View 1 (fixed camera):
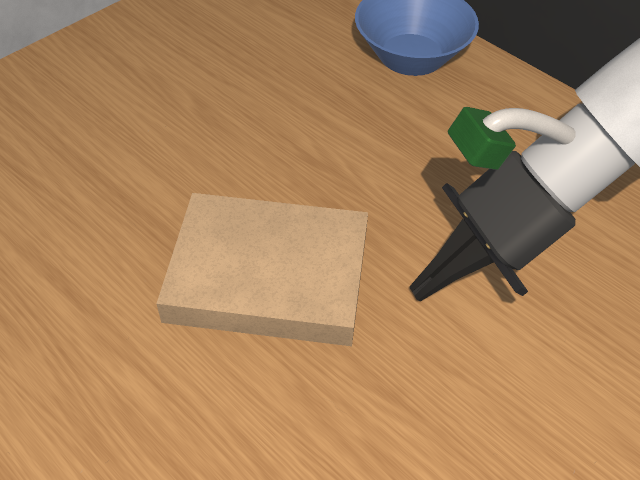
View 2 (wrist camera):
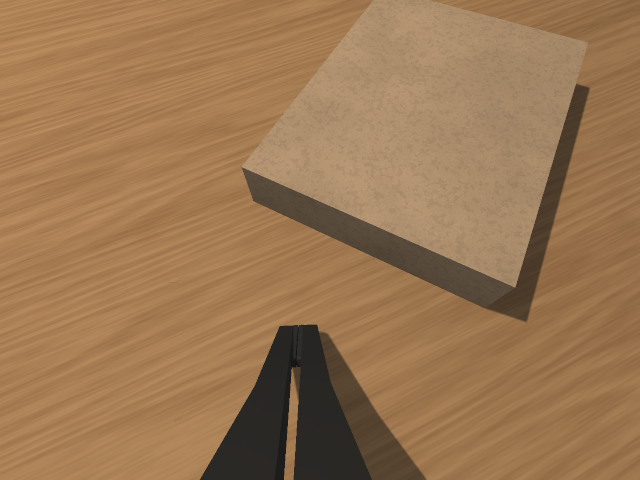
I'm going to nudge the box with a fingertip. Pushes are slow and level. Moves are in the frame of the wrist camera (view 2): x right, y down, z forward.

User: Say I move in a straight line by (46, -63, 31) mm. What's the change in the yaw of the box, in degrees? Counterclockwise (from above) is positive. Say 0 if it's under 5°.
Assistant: 0

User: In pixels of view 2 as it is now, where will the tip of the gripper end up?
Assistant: (395, 184)

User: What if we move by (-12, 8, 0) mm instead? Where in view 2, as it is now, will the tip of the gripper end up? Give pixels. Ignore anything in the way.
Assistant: (268, 348)
